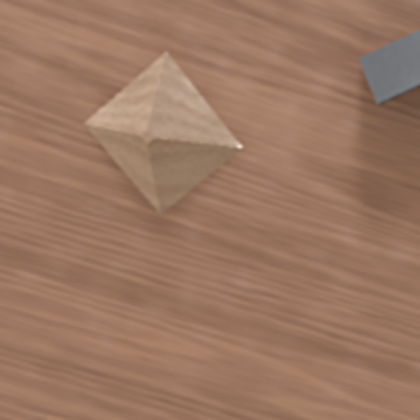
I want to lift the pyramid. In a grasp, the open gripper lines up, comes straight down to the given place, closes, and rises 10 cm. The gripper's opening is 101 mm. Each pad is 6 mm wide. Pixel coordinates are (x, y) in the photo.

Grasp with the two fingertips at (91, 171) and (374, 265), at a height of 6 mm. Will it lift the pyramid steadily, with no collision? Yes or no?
No
